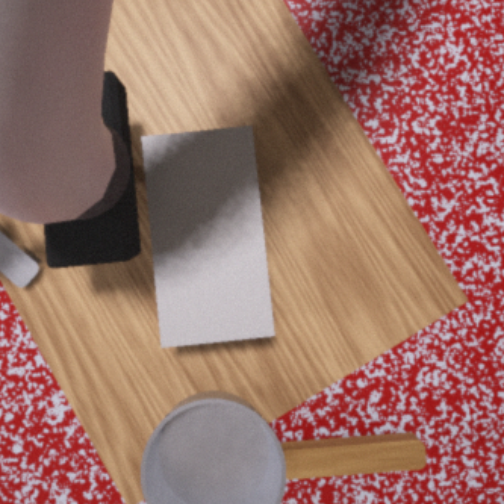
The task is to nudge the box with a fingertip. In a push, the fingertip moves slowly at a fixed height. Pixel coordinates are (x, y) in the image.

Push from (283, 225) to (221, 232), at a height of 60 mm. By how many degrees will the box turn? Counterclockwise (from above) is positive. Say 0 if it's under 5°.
0
